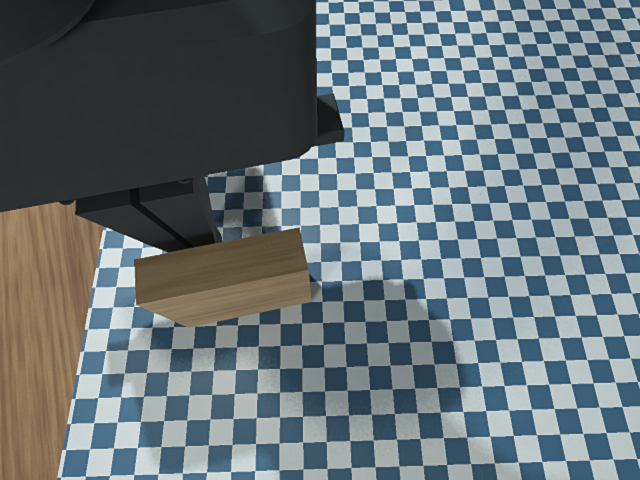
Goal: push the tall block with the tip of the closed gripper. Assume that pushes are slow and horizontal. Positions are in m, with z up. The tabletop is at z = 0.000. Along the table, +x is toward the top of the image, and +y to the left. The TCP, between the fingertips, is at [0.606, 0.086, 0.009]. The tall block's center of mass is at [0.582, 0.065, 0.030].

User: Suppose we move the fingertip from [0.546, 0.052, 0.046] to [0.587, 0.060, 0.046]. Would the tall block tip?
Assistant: Yes
